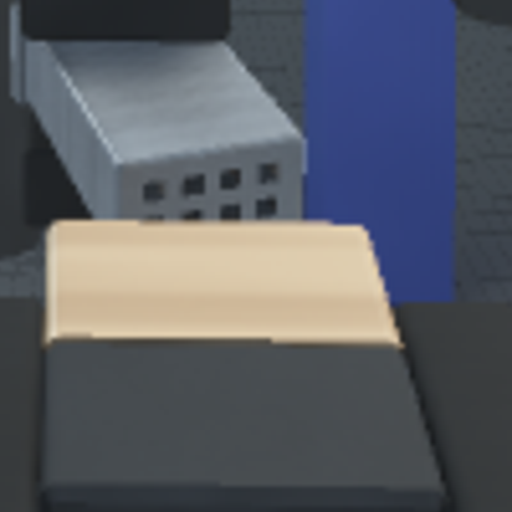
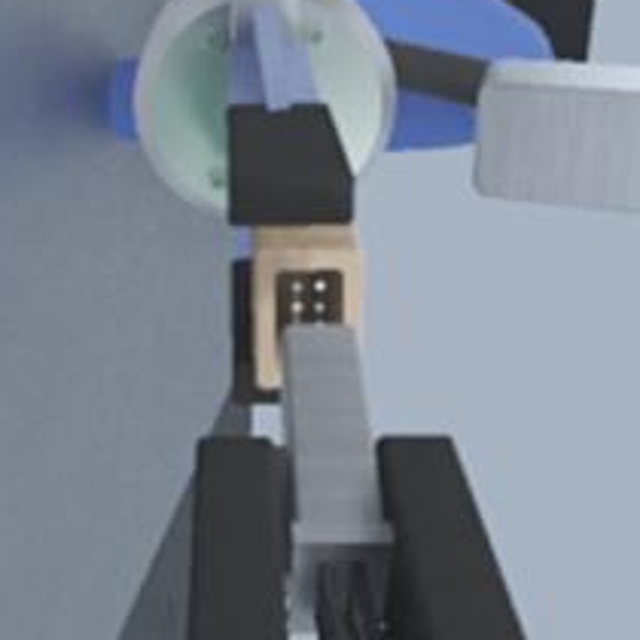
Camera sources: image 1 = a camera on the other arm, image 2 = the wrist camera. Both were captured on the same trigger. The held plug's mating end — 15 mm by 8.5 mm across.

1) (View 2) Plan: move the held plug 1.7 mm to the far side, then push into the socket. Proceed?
No. Swing the held plug's back end 3.0° right and 16.6° to the near side, pivoting on its leading end. Then make that move, and slide it straight in.
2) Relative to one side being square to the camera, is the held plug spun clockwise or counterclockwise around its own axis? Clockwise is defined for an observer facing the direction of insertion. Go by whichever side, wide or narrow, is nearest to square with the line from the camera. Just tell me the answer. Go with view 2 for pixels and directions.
clockwise
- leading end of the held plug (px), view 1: (211, 200)
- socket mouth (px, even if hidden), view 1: (203, 311)
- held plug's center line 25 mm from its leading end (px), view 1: (107, 48)
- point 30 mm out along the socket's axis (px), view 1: (176, 85)
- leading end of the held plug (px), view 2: (316, 367)
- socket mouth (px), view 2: (309, 322)
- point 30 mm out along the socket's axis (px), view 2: (334, 470)
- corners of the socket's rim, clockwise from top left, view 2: (274, 269), (344, 268), (342, 372), (275, 373)
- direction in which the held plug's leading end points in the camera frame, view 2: [0.01, -0.59, 0.80]
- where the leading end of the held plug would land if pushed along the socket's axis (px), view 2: (307, 311)
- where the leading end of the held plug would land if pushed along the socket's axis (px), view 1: (228, 314)
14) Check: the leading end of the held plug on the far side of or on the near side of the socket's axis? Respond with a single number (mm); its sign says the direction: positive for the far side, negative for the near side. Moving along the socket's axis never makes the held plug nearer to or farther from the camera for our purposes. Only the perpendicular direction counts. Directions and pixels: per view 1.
0.5
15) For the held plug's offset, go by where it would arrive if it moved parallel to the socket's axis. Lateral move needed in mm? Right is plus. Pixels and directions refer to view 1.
-1.6 mm
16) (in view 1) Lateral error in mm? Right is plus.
1.6 mm
